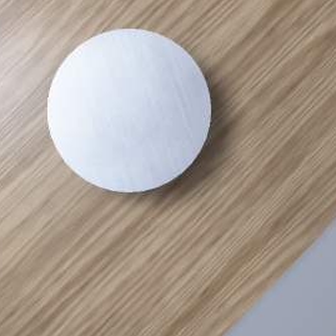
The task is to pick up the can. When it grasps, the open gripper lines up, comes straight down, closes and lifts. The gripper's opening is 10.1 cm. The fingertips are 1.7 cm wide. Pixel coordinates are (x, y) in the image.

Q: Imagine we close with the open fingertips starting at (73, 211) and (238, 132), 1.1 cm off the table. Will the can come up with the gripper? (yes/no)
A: no
